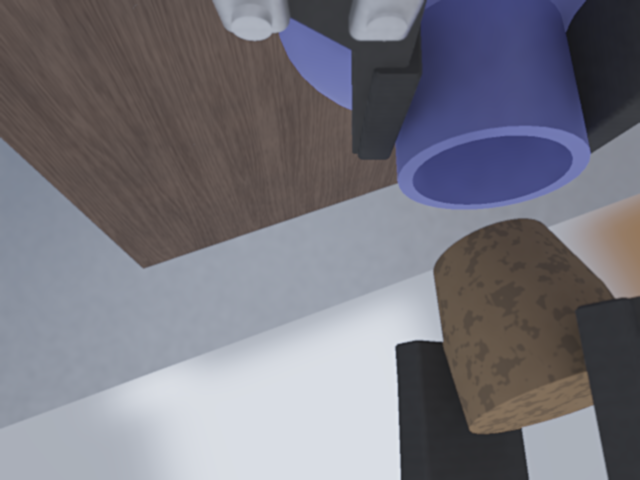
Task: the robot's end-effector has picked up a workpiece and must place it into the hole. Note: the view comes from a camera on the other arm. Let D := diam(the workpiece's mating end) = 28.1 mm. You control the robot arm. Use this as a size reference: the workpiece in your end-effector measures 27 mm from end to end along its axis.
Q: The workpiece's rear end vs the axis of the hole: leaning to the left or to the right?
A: right
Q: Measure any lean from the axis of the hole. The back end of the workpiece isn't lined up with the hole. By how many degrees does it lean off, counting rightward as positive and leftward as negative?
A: +17°
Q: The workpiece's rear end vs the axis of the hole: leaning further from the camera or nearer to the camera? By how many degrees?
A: 11° nearer
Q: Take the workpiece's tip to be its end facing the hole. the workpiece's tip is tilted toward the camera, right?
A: no
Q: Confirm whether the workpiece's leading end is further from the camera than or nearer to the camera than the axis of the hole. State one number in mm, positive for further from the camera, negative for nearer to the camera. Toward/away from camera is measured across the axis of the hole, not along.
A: 2.5
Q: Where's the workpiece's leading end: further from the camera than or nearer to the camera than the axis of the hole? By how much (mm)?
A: 2.5 mm further
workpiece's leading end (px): x=489, y=255
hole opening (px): x=489, y=175
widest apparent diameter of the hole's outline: 161 px
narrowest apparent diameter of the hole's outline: 65 px
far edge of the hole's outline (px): x=492, y=203
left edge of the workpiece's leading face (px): x=433, y=276
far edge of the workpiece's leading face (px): x=495, y=278
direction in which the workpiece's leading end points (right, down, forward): [-0.22, -0.80, 0.56]
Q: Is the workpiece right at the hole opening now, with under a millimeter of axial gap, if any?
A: no
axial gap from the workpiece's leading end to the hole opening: 15.0 mm
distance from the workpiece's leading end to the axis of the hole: 3.1 mm
